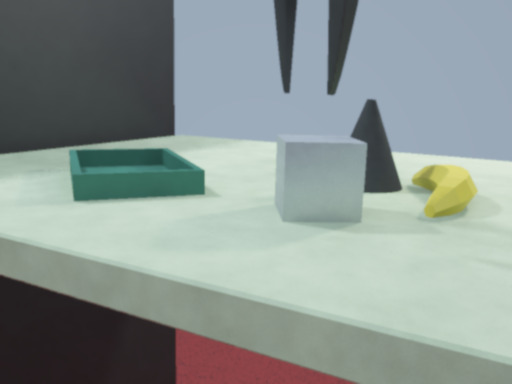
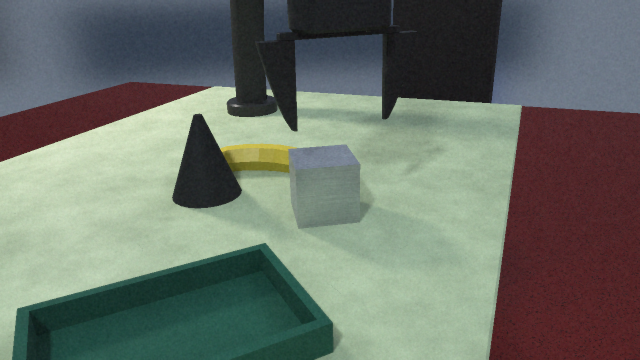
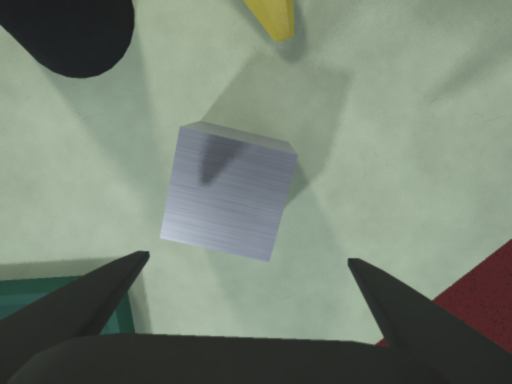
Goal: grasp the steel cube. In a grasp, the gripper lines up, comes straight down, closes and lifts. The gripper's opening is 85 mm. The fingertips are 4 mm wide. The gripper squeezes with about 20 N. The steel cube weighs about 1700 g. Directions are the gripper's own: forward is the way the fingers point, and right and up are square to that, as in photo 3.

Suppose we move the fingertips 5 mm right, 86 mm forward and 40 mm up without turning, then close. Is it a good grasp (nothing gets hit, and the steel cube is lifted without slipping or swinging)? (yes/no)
no

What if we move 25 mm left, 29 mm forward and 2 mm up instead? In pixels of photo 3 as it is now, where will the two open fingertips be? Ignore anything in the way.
(119, 225) and (285, 231)
